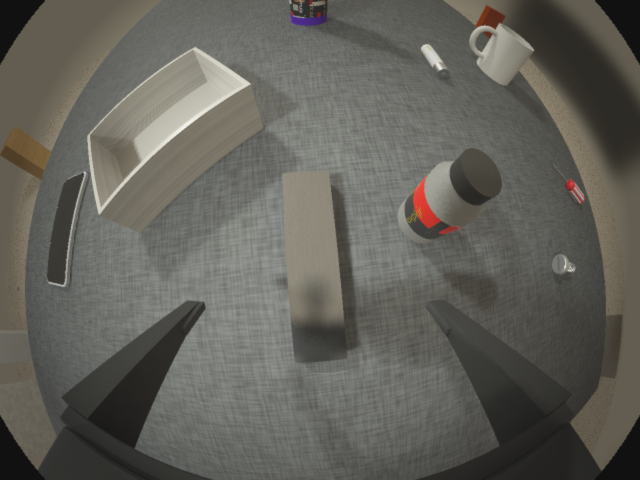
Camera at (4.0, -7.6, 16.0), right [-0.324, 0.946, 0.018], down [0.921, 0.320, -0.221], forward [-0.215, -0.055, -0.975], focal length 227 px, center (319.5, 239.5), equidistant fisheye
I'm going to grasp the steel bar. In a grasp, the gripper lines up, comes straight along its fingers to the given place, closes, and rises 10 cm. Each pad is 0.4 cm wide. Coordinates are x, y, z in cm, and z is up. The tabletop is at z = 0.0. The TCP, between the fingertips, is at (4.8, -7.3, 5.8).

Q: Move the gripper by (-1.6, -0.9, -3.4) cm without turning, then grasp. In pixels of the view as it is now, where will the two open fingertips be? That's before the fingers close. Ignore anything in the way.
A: (226, 273) and (395, 273)

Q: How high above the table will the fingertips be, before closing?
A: 2.4 cm

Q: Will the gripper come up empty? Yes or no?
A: Yes

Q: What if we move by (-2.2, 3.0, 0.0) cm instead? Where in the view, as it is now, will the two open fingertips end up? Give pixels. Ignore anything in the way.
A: (278, 285) and (479, 276)

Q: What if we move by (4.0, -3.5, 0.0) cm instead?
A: (139, 341) and (330, 365)
